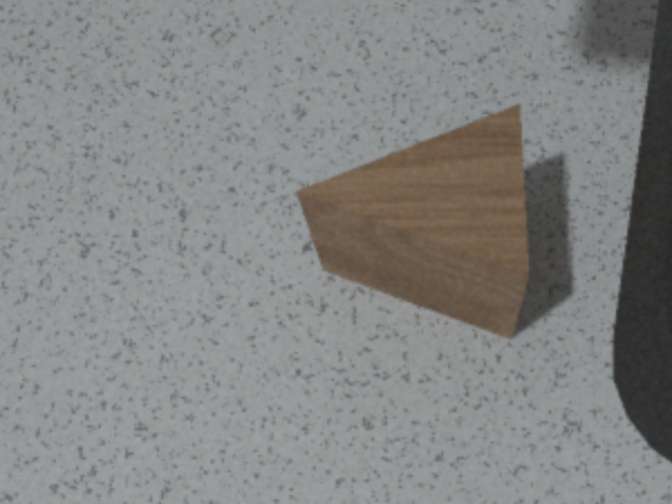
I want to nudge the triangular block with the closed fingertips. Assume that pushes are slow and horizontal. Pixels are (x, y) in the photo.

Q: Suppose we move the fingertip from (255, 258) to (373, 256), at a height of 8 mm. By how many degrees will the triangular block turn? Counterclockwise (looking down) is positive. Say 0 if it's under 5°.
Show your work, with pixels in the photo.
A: In the photo, it goes mostly right.
The center of mass is at (447, 232). Projected to the push's height, it's at (446, 255).
The push's line passes through the center of mass.
Pushing right, through the center of mass, slides it with almost no turn.
Answer: 0
